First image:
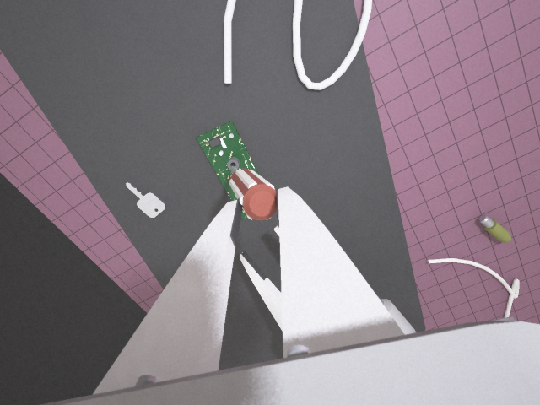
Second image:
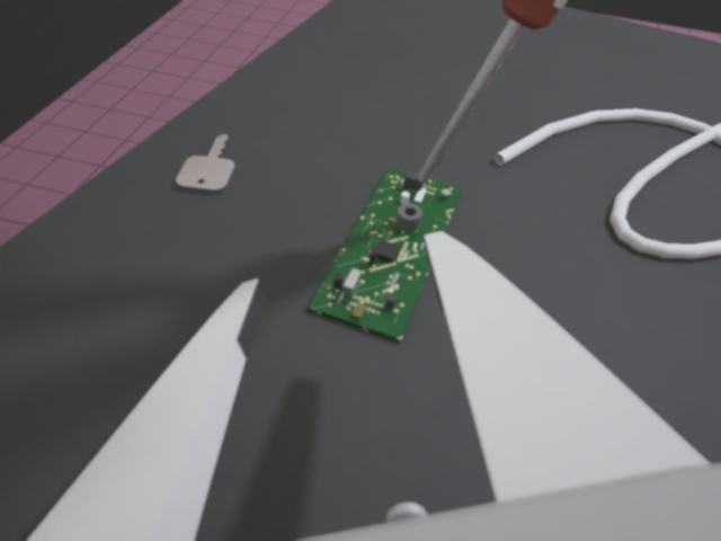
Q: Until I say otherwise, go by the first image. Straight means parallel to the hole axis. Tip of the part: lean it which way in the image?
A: Right

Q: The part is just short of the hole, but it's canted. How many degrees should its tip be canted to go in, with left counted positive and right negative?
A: -7°

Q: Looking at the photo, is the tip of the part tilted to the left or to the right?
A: To the left.

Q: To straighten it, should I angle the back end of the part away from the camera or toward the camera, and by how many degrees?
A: Away from the camera, 17 degrees

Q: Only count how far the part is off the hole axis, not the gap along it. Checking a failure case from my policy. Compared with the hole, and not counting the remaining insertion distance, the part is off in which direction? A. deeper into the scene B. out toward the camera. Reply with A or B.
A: B

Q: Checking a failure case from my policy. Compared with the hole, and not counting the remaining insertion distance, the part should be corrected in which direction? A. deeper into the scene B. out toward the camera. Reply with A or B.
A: A

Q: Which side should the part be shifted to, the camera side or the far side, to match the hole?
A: The far side, 3 mm.
